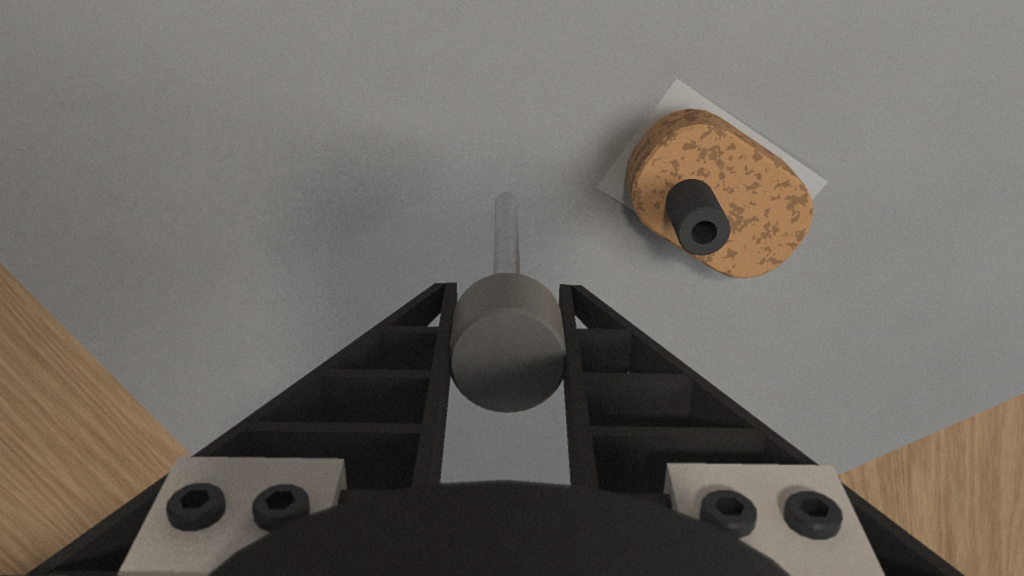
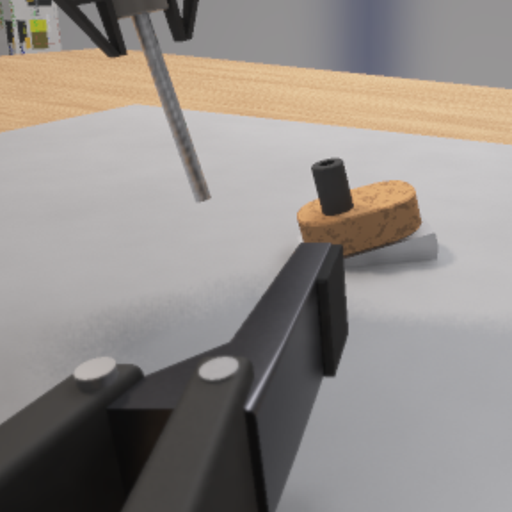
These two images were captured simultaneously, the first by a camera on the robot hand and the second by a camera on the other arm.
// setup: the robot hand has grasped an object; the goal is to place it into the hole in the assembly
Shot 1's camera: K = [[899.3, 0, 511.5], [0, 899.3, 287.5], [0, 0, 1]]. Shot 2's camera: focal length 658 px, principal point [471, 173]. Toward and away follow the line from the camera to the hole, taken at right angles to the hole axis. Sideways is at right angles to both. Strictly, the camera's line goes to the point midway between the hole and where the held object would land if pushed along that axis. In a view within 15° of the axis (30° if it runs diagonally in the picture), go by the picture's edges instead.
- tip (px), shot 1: [506, 202]
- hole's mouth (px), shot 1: [704, 232]
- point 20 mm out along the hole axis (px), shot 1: [724, 276]
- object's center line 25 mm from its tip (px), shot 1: [506, 247]
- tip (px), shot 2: [203, 199]
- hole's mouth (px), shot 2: [326, 163]
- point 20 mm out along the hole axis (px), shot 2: [312, 105]
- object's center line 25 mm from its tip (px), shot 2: [175, 118]
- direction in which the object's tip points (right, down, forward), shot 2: [0.20, 0.94, 0.29]
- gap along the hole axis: 3.0 mm
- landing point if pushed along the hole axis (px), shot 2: [206, 208]
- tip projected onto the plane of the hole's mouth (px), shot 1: [506, 196]
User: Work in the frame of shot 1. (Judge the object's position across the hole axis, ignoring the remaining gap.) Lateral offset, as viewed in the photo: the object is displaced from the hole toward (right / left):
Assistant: Left
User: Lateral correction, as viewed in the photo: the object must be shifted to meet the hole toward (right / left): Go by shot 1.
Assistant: Right
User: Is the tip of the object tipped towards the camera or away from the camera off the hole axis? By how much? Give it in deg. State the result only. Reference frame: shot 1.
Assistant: 4° away
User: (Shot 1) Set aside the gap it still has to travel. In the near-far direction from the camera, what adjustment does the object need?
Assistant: Move it farther from the camera.
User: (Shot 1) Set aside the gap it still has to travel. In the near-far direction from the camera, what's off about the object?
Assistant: It's too near the camera.
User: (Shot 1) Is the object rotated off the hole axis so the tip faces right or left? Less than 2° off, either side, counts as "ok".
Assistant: ok
